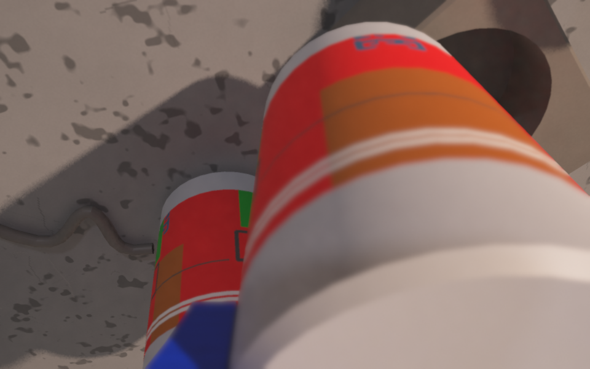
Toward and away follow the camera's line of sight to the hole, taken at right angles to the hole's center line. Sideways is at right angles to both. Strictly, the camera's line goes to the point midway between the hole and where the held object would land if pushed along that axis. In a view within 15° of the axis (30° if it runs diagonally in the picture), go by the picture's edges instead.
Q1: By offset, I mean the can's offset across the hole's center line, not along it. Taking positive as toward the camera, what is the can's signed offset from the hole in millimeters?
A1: +24 mm

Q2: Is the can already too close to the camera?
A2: Yes

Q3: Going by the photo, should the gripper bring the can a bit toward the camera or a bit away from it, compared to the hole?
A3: A bit away from the camera, 24 mm.

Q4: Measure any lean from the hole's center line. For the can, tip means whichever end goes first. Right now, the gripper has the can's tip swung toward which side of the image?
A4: Right

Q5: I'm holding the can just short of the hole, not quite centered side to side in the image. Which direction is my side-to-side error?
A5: Leftward.

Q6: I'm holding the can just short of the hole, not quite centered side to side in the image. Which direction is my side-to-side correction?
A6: Rightward.

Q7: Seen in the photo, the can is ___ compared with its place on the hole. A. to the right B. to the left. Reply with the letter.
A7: B

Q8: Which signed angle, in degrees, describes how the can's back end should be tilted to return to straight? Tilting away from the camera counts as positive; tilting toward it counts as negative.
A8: +11°

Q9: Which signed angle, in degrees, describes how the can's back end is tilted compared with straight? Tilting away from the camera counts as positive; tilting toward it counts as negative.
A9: -11°
